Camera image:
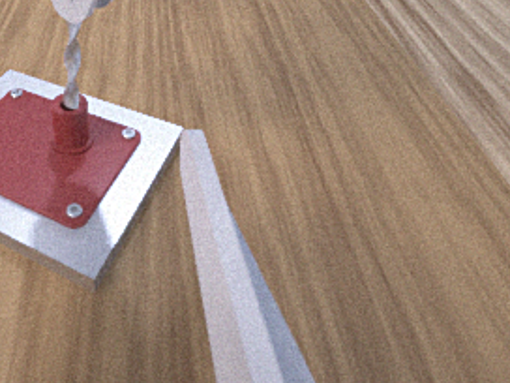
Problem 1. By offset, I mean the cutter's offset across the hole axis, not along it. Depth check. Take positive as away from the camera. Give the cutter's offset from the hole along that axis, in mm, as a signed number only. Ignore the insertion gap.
-4
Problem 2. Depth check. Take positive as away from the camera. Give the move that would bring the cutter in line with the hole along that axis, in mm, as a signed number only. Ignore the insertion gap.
+4
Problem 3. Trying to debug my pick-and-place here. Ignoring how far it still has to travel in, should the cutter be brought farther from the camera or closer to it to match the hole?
Farther
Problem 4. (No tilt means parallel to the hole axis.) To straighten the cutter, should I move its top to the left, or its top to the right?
Top to the left
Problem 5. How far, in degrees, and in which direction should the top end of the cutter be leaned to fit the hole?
4.6° to the left
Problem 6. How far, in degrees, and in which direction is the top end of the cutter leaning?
4.6° to the right
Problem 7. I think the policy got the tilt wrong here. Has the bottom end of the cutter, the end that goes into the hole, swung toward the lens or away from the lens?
toward
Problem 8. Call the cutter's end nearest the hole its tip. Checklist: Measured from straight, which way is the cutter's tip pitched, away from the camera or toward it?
The tip is pitched 11.0° toward the camera.
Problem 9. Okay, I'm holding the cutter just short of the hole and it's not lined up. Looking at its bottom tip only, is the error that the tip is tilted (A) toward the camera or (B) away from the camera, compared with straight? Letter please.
A
